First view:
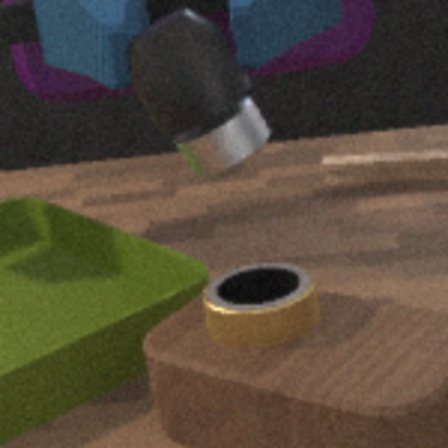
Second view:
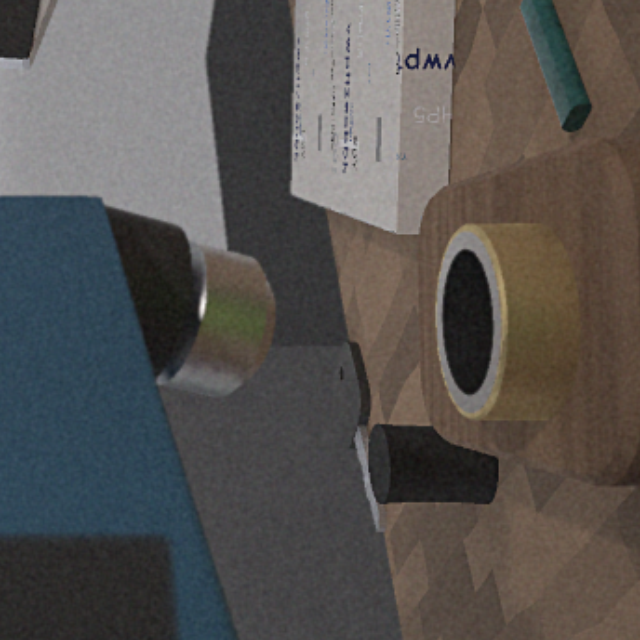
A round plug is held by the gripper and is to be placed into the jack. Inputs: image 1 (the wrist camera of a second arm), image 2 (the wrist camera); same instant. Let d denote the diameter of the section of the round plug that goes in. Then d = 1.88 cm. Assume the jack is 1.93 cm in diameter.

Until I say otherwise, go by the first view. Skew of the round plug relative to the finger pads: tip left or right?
Right
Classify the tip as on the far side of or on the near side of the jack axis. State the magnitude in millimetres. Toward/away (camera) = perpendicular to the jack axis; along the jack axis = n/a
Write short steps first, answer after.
The first view: tip at (238, 162), jack at (258, 285)
The second view: tip at (250, 331), jack at (466, 321)
Let g be the gap along the axis, d the offset away from the first view's camera, and s the offset to the right in the first view
s ≈ -0.3 mm
In the first view it looks 26.9 mm out along the axis: 0.91 g + 0.42 d = 26.9
In the second view it looks 1.1 mm across the axis (down is positive): 0.76 d + 0.64 s = 1.1
Solving: g = 28.8 mm, d = 1.7 mm
Answer: 1.7 mm to the far side
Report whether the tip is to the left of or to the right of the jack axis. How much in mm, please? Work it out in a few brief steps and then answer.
Tip at (238, 162), jack at (258, 285)
Gap along the axis ≈ 28.8 mm
Pushed straight in, it lands at (256, 282)
Its miss has a component of 1.5 px left
Scale that way ≈ 4.41 px/mm
Offset = 1.5 / 4.41 = 0.3 mm
Answer: 0.3 mm left
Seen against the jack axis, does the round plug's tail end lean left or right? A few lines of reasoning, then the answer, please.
Tip at (238, 162)
30 mm back along its center line: (168, 44)
If it were straight, that would be at (219, 27)
The difference has a component of 52.0 px left
At about 4.78 px/mm, that's 52.0 / 4.78 = 10.9 mm
Its tail end leans asin(10.9 / 30) = 21° that way, so its tip points right
Answer: Left
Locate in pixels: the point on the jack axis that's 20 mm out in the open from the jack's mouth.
(245, 203)
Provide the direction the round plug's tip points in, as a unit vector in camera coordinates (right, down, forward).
[0.45, 0.82, 0.35]
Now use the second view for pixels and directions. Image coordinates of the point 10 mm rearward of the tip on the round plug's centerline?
(181, 314)
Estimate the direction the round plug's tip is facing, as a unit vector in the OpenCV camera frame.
[0.93, 0.24, 0.27]
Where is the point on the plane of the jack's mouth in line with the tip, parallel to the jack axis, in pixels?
(470, 330)
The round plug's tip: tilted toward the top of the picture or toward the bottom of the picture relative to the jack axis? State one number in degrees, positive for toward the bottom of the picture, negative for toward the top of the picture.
13
